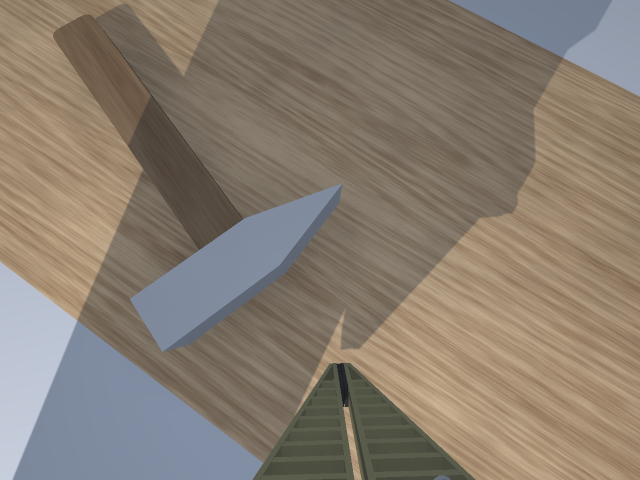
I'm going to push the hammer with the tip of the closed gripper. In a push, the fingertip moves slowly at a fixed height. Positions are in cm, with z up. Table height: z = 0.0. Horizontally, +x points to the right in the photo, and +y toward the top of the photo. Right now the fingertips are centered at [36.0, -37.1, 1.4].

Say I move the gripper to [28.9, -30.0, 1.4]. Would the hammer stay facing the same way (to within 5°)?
Yes
